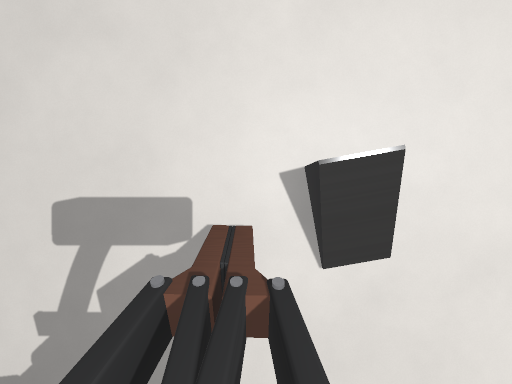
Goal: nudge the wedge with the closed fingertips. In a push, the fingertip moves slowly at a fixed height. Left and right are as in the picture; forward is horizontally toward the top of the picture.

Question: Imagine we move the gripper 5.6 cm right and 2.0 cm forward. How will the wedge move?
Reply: It slides along with almost no turn.

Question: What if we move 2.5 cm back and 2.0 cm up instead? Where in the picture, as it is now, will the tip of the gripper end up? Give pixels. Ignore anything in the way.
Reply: (228, 303)

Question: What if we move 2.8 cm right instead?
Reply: (281, 241)

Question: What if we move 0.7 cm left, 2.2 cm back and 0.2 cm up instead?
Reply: (220, 281)
